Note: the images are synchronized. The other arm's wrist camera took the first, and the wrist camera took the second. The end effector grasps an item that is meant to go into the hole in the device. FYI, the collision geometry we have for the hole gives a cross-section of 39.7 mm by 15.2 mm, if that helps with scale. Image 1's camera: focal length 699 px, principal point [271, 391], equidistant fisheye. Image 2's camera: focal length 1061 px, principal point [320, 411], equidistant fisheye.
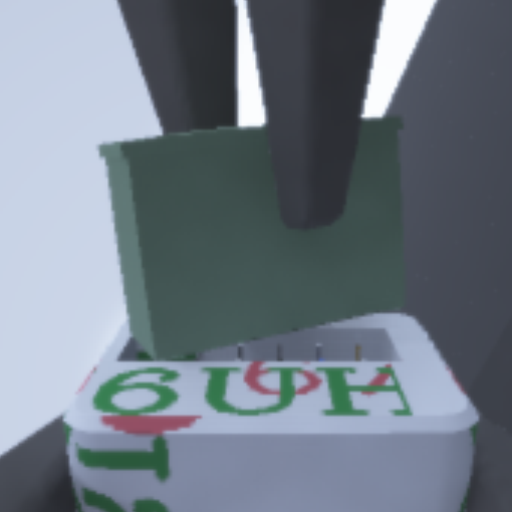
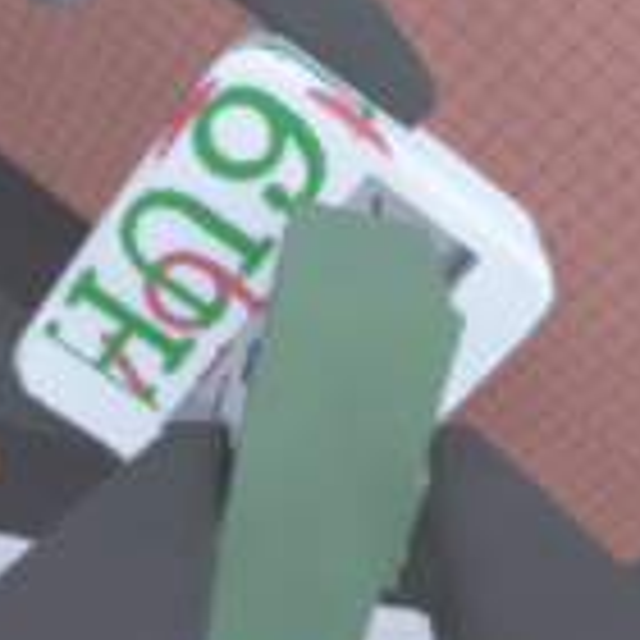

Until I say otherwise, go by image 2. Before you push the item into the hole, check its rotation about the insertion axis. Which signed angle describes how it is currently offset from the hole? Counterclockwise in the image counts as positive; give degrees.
+24.4°
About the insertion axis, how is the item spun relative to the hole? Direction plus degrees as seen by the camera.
CCW 24.4°
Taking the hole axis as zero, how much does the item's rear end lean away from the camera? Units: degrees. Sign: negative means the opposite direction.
-4.2
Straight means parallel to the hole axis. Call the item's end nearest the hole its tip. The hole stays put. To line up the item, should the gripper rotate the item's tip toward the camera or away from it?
Rotate the tip 4.2° toward the camera.
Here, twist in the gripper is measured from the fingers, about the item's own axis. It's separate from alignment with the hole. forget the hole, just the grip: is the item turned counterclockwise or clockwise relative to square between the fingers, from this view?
clockwise
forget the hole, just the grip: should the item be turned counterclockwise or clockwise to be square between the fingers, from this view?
counterclockwise
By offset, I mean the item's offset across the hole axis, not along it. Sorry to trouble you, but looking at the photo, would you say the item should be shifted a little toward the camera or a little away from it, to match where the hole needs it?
toward
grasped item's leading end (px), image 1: [269, 320]
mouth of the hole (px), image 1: [259, 343]
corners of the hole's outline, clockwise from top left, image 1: [135, 328], [385, 327], [402, 361], [115, 361]
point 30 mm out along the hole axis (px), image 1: [258, 135]
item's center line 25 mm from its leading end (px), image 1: [253, 152]
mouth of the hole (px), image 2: [311, 346]
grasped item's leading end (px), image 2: [317, 378]
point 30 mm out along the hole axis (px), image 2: [285, 502]
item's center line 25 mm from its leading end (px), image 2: [314, 496]
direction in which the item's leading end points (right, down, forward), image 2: [0.01, -0.44, 0.90]
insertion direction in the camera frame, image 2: [0.07, -0.50, 0.86]
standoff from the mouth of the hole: 3 mm
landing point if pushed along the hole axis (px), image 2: [319, 367]
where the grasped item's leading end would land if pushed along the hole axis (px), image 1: [269, 338]
